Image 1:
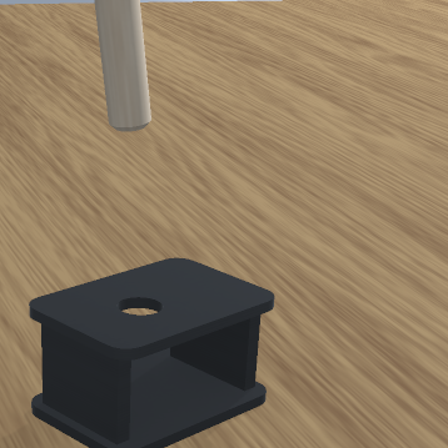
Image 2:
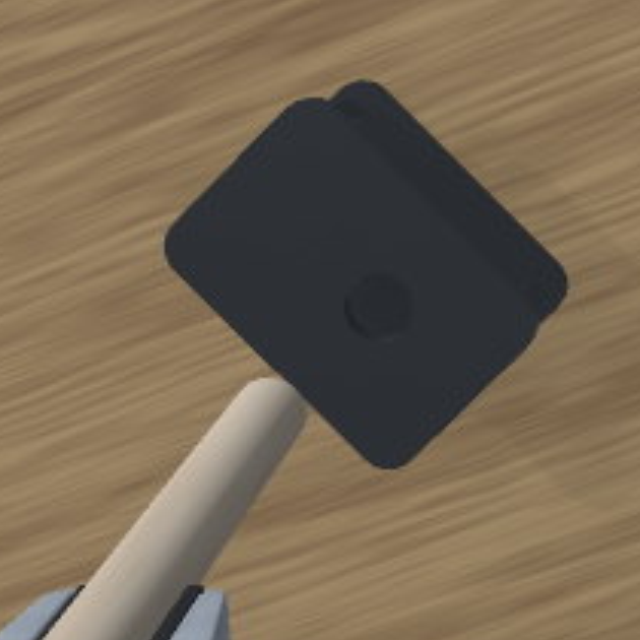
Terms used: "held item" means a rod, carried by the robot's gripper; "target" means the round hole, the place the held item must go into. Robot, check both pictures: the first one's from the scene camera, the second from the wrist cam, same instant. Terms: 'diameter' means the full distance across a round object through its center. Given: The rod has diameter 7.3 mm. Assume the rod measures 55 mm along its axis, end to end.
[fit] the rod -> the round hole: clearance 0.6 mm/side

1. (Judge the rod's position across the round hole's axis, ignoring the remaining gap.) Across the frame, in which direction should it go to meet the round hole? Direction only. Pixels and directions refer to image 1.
right
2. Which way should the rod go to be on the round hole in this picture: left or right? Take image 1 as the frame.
right
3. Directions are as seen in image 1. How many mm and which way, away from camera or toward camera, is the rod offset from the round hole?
1.3 mm away from the camera.
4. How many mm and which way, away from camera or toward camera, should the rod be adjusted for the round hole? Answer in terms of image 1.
1.3 mm toward the camera.
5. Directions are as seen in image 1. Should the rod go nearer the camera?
Yes
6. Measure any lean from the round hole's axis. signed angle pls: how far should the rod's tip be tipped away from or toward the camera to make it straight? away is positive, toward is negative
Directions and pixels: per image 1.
-2°
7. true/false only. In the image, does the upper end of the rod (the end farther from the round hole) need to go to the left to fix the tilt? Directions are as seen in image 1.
false
